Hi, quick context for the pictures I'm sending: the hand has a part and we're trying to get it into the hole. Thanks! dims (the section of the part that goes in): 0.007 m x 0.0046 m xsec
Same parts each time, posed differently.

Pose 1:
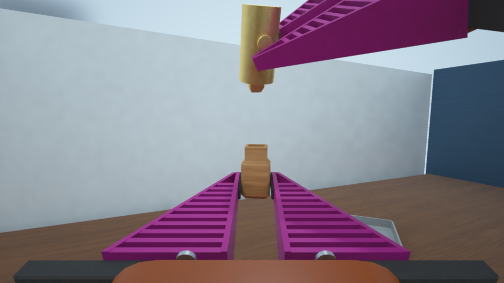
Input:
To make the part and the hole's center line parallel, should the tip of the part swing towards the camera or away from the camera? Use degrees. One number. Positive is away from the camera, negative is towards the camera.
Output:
-18

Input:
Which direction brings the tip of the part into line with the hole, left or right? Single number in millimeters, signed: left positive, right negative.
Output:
-0.7

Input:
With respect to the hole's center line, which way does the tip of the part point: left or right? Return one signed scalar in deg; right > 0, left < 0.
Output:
-3
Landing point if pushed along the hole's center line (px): (254, 144)

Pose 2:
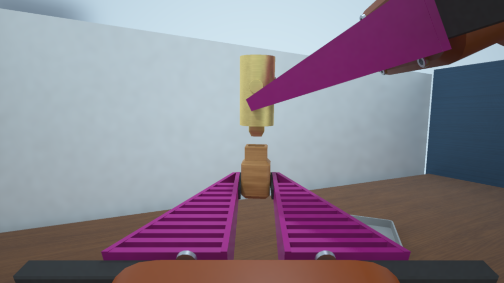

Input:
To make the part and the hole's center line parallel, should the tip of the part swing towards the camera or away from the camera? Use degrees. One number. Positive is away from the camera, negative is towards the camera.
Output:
0

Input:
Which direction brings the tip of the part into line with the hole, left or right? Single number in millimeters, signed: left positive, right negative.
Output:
0.0

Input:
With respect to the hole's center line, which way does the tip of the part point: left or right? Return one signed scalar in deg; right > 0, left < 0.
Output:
0
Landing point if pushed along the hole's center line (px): (256, 145)

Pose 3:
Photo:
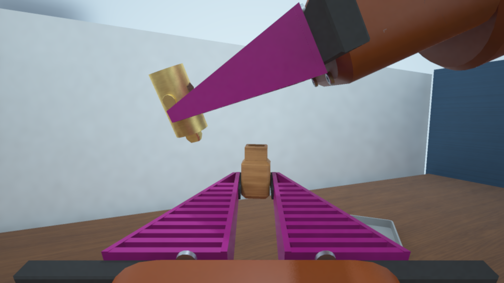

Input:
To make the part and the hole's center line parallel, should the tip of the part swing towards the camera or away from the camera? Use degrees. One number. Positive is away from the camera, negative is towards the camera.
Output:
-8

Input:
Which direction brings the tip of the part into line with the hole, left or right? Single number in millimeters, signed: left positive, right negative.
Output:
-27.3

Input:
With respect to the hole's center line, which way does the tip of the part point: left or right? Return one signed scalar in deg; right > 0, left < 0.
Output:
20
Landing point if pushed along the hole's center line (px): (196, 143)

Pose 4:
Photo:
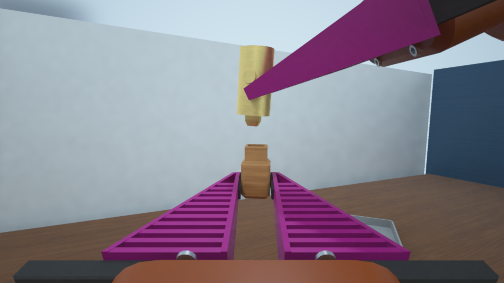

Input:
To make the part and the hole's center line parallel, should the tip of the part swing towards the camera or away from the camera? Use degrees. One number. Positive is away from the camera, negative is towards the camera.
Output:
0

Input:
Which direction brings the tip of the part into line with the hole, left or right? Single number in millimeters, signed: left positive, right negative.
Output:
-1.8

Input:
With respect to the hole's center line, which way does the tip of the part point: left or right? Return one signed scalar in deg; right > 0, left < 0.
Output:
-3
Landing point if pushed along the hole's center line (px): (252, 144)

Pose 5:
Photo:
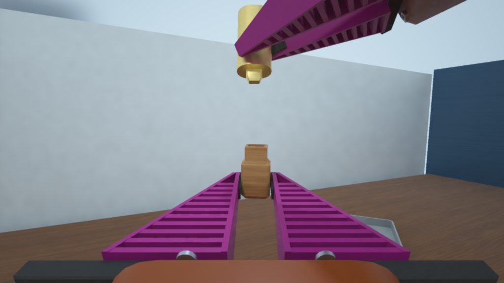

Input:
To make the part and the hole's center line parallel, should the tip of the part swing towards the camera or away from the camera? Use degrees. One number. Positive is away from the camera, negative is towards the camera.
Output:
24

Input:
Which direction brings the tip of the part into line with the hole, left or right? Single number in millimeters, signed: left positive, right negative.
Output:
-1.3

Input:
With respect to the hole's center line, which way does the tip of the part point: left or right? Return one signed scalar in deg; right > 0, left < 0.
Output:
1
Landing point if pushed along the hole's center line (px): (253, 145)

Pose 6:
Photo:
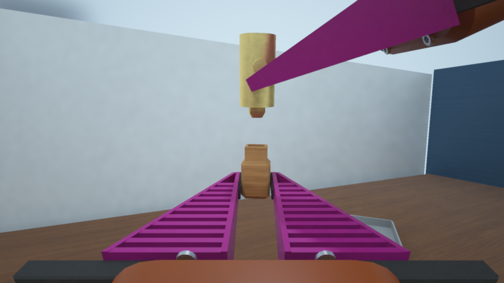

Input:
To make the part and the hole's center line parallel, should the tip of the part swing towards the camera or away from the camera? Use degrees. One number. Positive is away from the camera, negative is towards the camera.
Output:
-4

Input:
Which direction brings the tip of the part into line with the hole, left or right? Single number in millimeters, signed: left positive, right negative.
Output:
0.0

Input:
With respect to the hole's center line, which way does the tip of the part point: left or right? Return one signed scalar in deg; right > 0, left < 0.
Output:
0
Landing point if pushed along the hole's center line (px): (256, 145)
